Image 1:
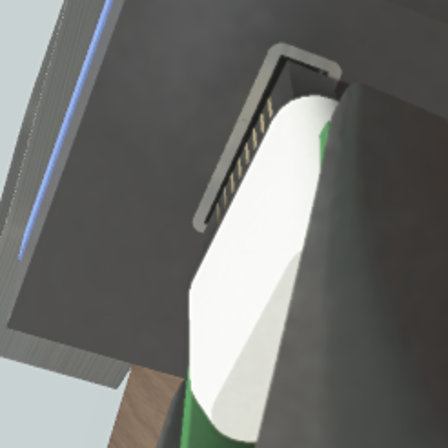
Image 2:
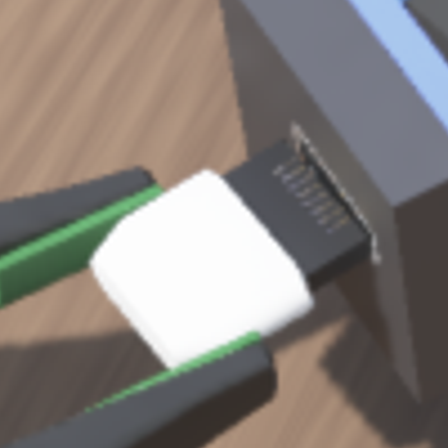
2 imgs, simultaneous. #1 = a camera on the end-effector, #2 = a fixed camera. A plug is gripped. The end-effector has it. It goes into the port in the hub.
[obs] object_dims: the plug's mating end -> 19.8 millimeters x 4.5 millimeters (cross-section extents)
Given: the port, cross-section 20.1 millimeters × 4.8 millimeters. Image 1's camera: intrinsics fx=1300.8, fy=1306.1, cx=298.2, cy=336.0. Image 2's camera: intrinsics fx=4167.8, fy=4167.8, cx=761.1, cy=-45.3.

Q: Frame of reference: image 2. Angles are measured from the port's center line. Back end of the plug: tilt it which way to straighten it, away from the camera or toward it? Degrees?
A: Away from the camera, 2.6°

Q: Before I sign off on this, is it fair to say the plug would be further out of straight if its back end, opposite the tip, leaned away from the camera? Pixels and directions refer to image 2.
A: No

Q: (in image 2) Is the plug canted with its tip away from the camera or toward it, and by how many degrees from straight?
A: Tip away from the camera, 2.6°

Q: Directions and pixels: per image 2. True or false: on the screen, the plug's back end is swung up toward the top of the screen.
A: False

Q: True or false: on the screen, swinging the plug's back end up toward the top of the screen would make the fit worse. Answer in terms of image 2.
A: False
